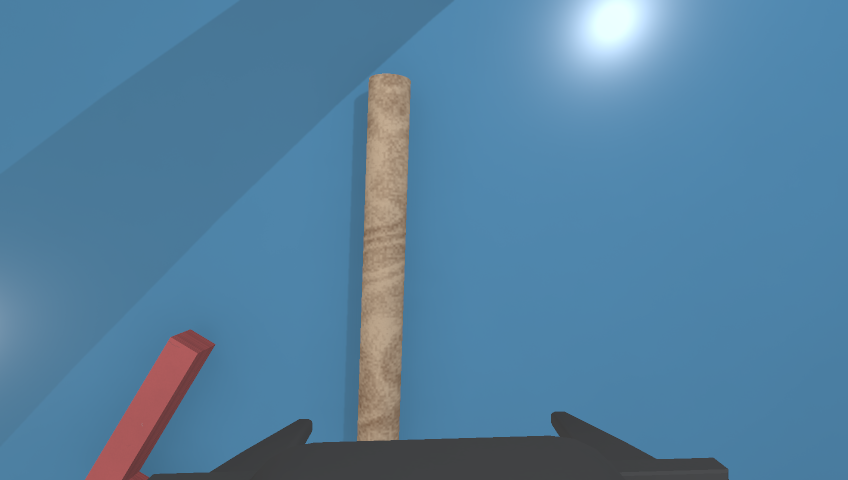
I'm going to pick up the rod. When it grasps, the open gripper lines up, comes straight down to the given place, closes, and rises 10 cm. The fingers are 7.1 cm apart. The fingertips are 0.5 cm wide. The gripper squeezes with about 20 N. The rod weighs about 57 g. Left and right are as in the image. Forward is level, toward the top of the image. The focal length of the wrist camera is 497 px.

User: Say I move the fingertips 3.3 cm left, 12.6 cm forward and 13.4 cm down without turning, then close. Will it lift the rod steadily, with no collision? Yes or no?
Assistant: Yes
